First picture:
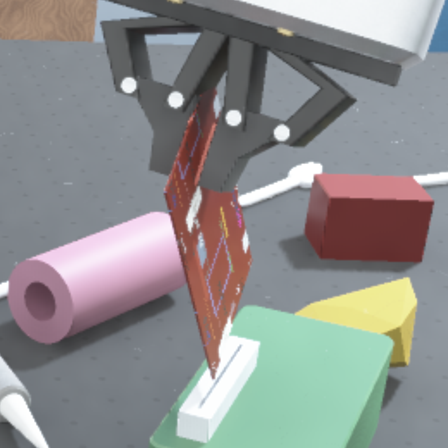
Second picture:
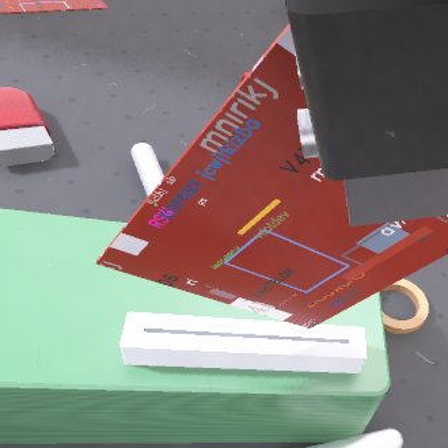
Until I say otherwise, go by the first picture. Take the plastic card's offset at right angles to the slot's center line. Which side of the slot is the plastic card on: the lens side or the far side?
the far side
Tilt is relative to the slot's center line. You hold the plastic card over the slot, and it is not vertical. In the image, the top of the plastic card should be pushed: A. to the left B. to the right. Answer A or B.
B
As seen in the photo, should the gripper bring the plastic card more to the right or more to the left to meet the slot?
It should bring it more to the left.
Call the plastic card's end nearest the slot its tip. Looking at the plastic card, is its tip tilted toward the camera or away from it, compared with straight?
away
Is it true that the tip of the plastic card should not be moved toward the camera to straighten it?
No
